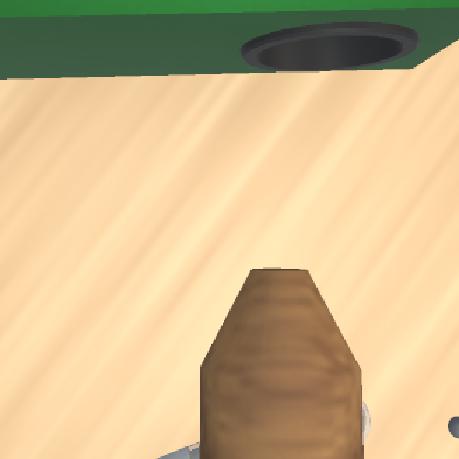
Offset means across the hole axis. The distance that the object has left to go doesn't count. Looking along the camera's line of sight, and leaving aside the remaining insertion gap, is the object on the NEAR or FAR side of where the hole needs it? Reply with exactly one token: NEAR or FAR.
NEAR
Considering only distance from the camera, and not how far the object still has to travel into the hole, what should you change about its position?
Move it farther from the camera
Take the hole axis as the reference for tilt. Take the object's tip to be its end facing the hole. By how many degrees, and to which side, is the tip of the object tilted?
2° to the right
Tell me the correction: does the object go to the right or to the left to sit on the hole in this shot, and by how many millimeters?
To the right, 8 millimeters
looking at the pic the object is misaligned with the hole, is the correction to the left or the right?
to the right
